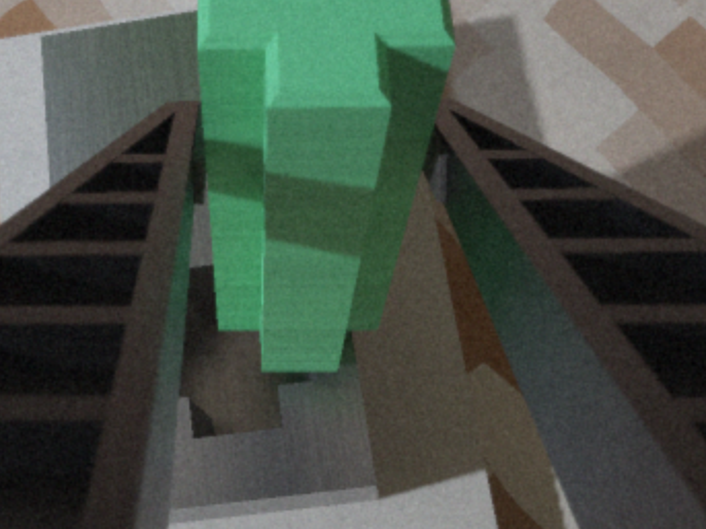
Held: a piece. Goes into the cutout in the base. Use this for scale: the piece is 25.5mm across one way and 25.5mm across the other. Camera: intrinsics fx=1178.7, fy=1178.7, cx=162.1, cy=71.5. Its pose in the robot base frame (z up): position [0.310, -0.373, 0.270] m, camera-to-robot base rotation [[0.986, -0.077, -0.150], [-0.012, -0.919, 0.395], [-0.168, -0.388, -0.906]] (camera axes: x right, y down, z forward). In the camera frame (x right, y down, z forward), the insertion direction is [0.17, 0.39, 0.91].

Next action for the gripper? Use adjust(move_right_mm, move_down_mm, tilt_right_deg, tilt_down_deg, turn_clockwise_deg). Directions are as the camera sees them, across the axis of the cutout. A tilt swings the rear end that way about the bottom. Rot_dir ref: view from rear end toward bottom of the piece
adjust(-12.4, 6.3, -6, 8, -6)
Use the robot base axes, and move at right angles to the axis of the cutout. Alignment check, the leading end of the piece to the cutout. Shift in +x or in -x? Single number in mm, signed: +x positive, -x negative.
-12
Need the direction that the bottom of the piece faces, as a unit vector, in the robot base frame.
[-0.10, -0.14, -0.98]
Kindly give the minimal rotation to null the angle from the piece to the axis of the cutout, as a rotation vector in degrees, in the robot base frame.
[8, -6, 0]
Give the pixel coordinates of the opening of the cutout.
[227, 346]
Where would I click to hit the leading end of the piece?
[296, 297]
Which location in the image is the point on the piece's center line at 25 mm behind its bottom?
[301, 236]
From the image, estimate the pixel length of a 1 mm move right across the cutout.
5.9
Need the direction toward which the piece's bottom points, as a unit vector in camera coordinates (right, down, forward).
[0.07, 0.52, 0.85]
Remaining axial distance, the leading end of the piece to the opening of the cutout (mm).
Hard to tell from nearly end-on: about 0 to 12 mm. A side view would settle it.
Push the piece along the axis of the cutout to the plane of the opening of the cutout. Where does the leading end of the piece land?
[298, 306]
